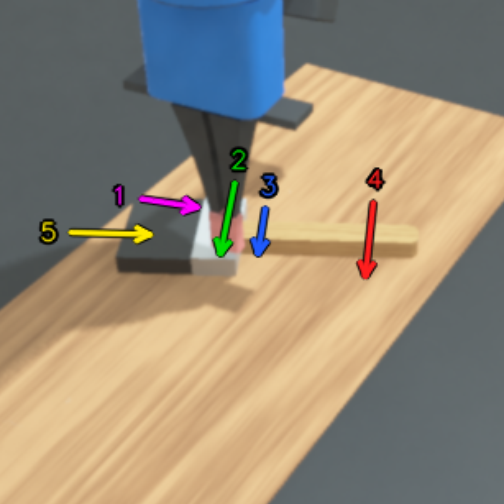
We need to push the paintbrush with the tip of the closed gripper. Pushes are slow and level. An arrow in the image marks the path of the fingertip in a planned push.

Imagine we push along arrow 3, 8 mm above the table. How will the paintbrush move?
It slides, and turns clockwise by about 25° (seen from above).

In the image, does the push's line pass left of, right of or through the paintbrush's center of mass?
Right of it

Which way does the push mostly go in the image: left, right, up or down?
down

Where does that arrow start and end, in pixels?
From [265, 208] to [258, 253]
